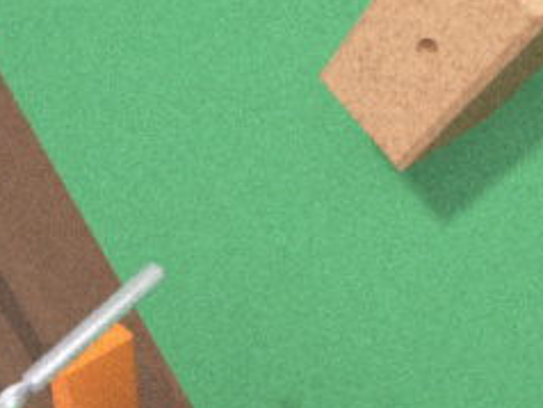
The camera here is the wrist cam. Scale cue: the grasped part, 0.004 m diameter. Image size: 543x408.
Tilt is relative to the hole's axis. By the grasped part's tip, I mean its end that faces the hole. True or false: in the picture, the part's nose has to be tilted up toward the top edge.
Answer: False

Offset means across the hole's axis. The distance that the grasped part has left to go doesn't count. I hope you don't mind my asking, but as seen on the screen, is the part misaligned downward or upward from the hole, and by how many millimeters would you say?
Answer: Downward, 8.7 mm

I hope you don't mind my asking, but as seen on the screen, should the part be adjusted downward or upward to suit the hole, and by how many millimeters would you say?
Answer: Upward, 8.7 mm

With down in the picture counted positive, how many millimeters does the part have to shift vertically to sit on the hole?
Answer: -8.7 mm

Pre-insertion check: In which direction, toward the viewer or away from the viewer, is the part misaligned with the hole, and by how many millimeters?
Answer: Toward the viewer, 3.6 mm

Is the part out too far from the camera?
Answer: No

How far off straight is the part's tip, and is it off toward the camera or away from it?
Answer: 2°, toward the camera

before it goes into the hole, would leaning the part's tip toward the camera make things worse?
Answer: yes

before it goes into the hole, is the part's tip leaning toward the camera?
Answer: yes
